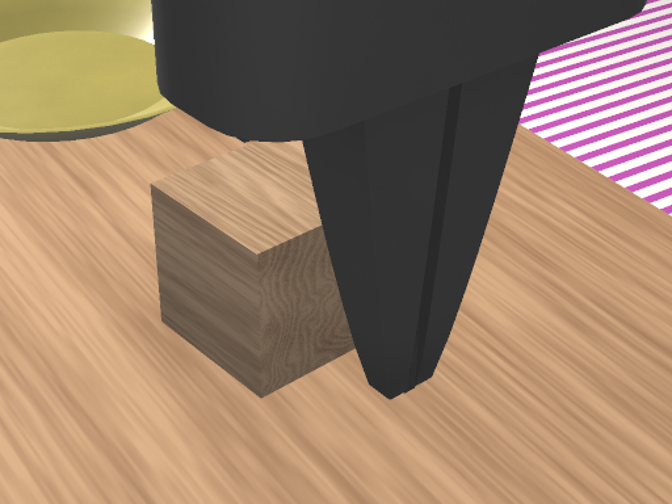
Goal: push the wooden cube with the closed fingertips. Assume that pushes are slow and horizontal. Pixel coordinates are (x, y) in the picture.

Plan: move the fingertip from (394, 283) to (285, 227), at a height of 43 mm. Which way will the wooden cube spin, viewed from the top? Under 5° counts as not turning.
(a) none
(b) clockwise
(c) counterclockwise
a
